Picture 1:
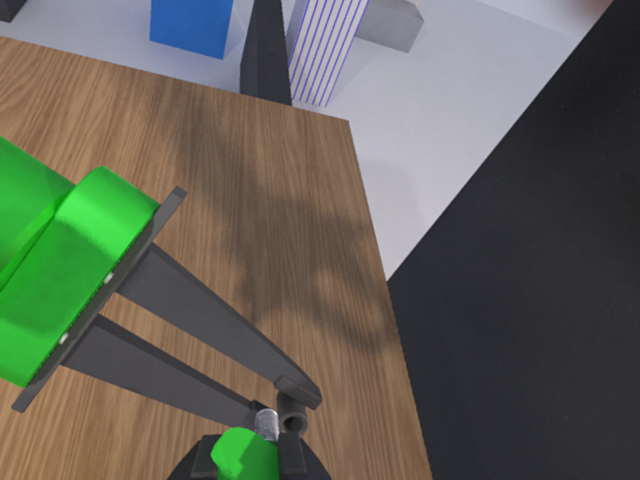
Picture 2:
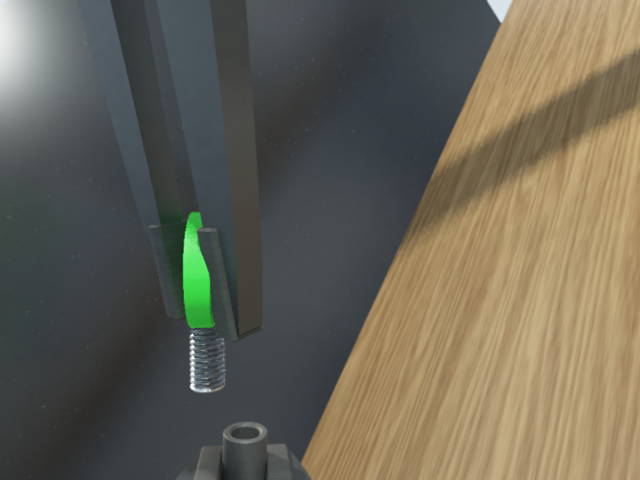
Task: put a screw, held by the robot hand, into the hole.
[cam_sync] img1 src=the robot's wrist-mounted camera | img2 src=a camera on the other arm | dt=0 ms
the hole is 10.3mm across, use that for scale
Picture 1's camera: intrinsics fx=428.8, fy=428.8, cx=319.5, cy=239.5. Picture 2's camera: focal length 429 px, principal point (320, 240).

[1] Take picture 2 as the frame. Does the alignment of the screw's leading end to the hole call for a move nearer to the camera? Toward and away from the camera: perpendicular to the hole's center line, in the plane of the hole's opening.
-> No
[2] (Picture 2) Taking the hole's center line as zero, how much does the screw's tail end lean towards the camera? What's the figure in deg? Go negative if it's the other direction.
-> +1.7
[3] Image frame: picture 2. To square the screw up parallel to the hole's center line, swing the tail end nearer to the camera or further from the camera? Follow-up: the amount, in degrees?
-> 1.7° further
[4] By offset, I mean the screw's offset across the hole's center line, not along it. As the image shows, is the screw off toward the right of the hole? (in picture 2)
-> No
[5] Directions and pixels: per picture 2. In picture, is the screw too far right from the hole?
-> No
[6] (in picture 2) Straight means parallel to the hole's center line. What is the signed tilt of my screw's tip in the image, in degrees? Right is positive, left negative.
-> 2.8°
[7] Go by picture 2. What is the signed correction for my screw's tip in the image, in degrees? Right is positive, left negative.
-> -2.8°
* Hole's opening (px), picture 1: (292, 426)
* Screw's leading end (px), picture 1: (266, 418)
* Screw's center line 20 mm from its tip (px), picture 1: (267, 449)
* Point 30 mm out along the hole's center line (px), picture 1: (297, 471)
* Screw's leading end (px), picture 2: (208, 386)
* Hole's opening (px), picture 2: (245, 431)
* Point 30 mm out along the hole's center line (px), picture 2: (249, 347)
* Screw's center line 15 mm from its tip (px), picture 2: (207, 335)
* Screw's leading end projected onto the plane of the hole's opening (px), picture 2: (204, 473)
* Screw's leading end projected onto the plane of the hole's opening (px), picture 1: (266, 384)
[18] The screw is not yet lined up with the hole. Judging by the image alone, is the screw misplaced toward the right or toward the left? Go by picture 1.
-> Toward the left
